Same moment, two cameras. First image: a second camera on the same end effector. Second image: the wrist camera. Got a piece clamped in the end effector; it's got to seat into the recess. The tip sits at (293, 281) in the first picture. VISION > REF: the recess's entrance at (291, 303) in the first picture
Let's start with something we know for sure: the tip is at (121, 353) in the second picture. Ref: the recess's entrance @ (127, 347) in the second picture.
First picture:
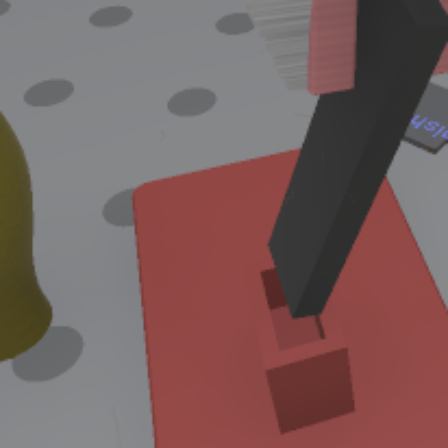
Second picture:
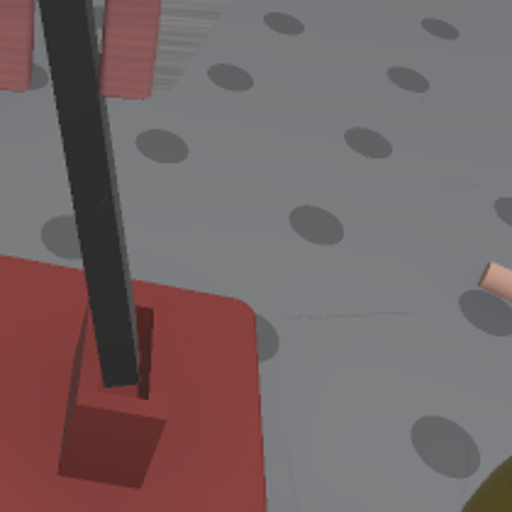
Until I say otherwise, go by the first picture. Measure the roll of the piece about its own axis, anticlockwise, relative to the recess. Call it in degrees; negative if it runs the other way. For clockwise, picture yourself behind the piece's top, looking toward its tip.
5

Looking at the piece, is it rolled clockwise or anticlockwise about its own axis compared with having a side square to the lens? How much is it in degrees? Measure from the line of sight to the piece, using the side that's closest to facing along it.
34° anticlockwise

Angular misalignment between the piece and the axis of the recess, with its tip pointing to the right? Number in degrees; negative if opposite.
-19

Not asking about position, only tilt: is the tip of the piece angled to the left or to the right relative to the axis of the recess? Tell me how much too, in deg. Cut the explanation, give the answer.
19° left

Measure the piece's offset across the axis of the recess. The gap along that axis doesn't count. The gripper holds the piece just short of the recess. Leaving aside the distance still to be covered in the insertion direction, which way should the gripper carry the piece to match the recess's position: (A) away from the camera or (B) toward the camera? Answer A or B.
B

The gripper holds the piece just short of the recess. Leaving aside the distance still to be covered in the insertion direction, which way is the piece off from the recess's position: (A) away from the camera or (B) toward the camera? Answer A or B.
A

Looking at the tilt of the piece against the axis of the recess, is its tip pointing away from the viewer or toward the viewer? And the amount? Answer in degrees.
9° away

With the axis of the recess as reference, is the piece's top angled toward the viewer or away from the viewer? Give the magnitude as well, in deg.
9° toward
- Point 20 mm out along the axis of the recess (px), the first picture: (276, 223)
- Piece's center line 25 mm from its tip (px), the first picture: (330, 188)
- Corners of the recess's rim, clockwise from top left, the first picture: (260, 271), (302, 260), (325, 338), (279, 351)
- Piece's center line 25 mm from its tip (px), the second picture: (100, 217)
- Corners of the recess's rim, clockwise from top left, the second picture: (107, 300), (154, 308), (148, 400), (97, 391)
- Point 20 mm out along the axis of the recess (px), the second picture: (154, 260)
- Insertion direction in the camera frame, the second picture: [-0.20, 0.75, 0.63]
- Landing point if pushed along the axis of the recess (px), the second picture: (118, 362)
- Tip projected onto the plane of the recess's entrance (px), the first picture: (294, 288)
